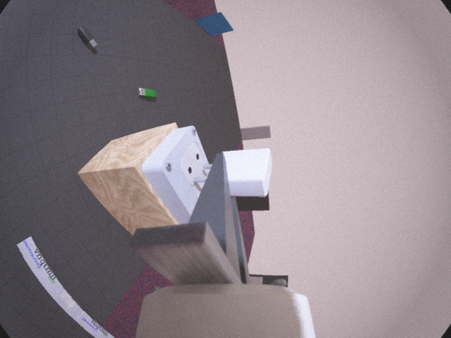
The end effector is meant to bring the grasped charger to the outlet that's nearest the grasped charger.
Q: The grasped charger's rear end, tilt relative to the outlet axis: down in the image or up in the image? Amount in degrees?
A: 1 degree down
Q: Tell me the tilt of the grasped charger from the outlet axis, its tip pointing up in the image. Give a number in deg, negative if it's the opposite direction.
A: +1
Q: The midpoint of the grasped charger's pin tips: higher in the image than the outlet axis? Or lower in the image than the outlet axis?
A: lower
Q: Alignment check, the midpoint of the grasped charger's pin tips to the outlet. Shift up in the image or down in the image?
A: up
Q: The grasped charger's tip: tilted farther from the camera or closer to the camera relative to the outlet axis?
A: farther
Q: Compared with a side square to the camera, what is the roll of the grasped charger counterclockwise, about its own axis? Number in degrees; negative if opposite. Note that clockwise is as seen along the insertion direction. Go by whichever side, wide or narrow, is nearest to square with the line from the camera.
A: +35
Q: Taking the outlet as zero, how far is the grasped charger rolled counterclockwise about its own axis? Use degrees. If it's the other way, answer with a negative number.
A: -5
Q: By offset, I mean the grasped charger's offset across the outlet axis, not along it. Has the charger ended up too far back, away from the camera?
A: Yes
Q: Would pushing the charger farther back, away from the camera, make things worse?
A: Yes
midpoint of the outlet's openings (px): (194, 163)
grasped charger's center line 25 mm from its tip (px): (226, 171)
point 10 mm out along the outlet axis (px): (204, 162)
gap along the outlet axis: 3.3 mm
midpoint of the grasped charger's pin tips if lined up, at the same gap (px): (197, 162)
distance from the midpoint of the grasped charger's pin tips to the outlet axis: 9.1 mm
